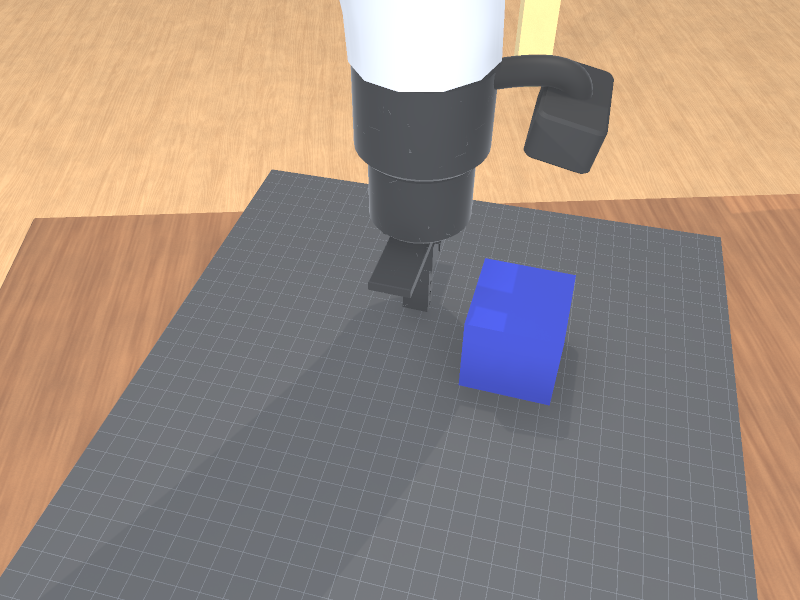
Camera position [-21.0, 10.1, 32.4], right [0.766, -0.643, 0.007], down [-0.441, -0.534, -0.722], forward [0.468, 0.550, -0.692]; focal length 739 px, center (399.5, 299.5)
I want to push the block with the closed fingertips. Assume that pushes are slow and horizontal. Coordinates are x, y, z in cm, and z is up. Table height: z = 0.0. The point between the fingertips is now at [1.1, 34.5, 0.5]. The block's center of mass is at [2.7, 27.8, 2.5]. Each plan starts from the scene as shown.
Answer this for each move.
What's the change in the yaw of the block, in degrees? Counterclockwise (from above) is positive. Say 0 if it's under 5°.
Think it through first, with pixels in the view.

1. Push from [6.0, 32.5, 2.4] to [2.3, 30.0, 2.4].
Center of mass: [516, 330]
Path: [497, 264] to [483, 312]
Looking along the push, its line passes 2.1 cm right of the center of mass.
Pushing on the right turns it counterclockwise.
Answer: 19

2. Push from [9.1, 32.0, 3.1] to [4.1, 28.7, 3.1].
Center of mass: [516, 330]
Path: [539, 239] to [524, 303]
Looking along the push, its line passes 0.1 cm left of the center of mass.
That leaves almost no lever to turn it.
Answer: 0

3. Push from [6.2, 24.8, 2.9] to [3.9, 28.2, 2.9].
Center of mass: [516, 330]
Path: [600, 326] to [526, 311]
Looking along the push, its line passes 1.2 cm right of the center of mass.
Pushing on the right turns it counterclockwise.
Answer: 20

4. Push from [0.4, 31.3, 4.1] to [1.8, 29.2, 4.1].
Center of mass: [516, 330]
Path: [445, 294] to [490, 303]
Looking along the push, its line passes 0.1 cm left of the center of mass.
That leaves almost no lever to turn it.
Answer: 0

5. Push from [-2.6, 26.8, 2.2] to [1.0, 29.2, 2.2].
Center of mass: [516, 330]
Path: [460, 390] to [477, 333]
Looking along the push, its line passes 2.1 cm left of the center of mass.
Pushing on the left turns it clockwise.
Answer: -24

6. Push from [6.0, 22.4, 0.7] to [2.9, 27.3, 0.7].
Center of mass: [516, 330]
Path: [624, 378] to [521, 354]
Looking along the push, its line passes 0.1 cm left of the center of mass.
That leaves almost no lever to turn it.
Answer: 0

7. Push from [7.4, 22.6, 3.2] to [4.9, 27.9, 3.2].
Center of mass: [516, 330]
Path: [646, 333] to [543, 302]
Looking along the push, its line passes 2.1 cm right of the center of mass.
Pushing on the right turns it counterclockwise.
Answer: 23

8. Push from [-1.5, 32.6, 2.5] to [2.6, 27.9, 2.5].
Center of mass: [516, 330]
Path: [404, 316] to [513, 329]
Looking along the push, its line passes 0.1 cm left of the center of mass.
That leaves almost no lever to turn it.
Answer: 0
